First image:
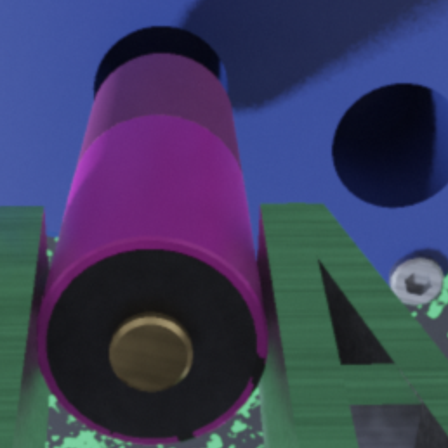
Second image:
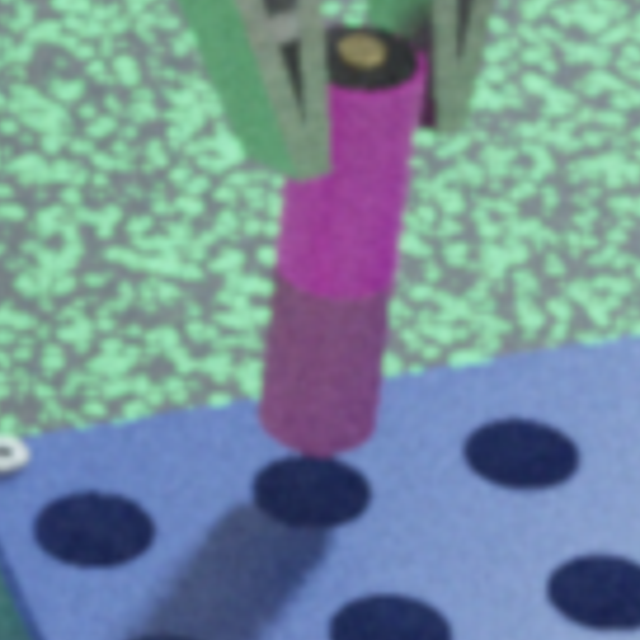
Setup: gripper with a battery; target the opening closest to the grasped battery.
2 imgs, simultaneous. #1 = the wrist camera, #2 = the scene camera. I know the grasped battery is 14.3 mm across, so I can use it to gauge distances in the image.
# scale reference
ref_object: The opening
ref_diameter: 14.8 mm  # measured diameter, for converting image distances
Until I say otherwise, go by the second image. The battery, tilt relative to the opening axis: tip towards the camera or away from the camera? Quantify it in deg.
1° away
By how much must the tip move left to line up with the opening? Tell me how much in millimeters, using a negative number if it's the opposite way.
0.0
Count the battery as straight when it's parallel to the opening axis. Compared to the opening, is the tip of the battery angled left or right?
Left.
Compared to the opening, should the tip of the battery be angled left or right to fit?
Right.
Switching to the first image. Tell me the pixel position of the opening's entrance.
[160, 91]
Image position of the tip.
[162, 122]
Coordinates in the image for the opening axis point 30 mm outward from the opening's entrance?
[164, 191]
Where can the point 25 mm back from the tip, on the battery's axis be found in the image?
[157, 207]
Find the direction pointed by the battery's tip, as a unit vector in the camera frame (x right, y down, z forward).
[0.03, -0.35, 0.94]
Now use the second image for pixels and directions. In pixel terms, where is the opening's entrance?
[311, 491]
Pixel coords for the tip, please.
[316, 419]
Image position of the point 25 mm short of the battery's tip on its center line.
[338, 245]
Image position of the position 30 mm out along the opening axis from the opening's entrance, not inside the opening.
[326, 284]
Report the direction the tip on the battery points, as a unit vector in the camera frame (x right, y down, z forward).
[-0.12, 0.70, 0.71]
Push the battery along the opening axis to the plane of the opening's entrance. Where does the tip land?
[311, 491]
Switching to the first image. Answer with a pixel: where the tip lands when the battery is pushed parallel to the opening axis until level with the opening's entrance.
[160, 91]
